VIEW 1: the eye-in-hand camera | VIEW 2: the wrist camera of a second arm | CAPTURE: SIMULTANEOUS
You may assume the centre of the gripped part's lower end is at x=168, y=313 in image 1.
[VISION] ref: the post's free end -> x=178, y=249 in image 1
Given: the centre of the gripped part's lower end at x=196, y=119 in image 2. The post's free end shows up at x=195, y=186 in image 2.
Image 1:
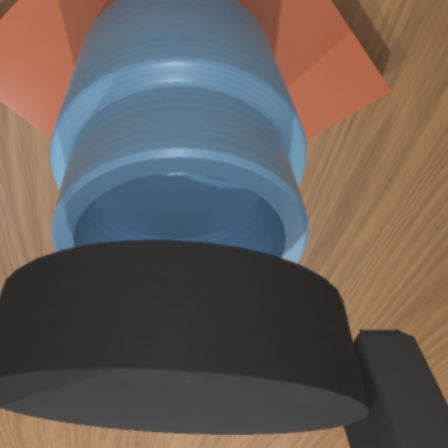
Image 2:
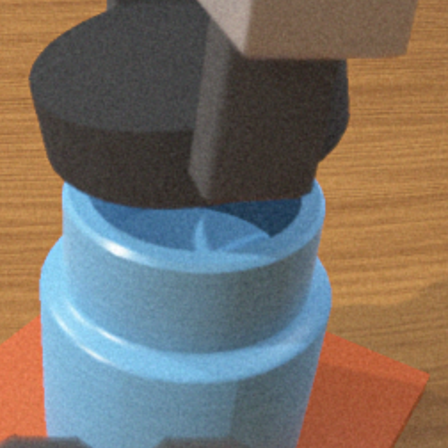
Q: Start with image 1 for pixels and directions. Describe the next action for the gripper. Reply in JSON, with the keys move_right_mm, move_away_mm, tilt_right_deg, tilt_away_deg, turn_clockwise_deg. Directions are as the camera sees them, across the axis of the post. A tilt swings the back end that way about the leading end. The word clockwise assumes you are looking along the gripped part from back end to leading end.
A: {"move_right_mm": 1.9, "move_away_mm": -0.1, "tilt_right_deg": 2, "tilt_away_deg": -11, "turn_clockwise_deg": 0}
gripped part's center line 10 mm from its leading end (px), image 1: x=167, y=377
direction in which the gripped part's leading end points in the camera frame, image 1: [0.05, -0.77, 0.63]
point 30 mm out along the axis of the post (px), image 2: x=205, y=42
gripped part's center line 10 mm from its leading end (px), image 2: x=189, y=71
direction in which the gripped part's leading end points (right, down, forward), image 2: [0.19, 0.87, 0.46]
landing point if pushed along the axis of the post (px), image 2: x=191, y=181
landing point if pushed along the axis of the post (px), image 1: x=168, y=249
